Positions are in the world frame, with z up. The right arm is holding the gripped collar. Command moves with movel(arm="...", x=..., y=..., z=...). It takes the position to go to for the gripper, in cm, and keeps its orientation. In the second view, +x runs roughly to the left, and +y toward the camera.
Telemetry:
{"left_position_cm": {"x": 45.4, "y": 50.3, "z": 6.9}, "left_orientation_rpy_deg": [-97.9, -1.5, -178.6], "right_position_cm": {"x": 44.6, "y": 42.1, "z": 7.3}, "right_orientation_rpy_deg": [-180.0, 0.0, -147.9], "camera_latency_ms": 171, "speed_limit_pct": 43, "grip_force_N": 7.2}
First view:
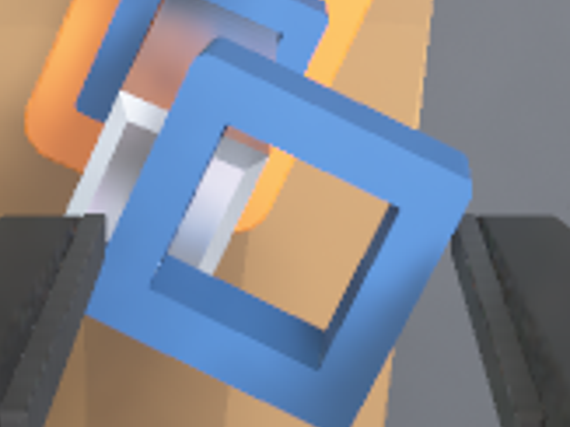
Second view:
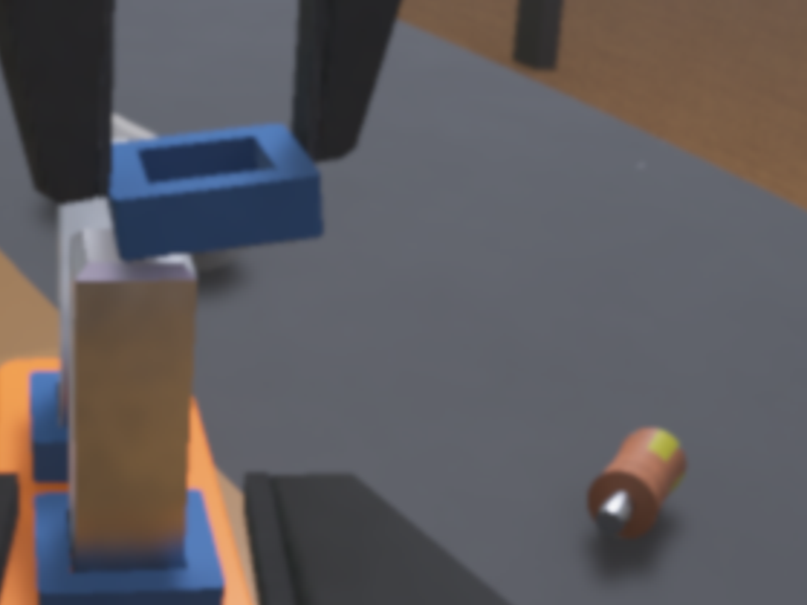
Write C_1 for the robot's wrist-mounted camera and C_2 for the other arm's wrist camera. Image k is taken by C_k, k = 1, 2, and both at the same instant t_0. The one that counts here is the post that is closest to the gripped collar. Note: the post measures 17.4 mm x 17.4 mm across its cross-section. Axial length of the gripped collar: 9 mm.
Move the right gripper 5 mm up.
movel(arm="right", x=44.6, y=42.1, z=7.8)
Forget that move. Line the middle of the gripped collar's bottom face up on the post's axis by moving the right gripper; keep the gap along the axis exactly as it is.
movel(arm="right", x=45.7, y=42.7, z=7.3)
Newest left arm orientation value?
[-97.9, -1.5, -178.6]
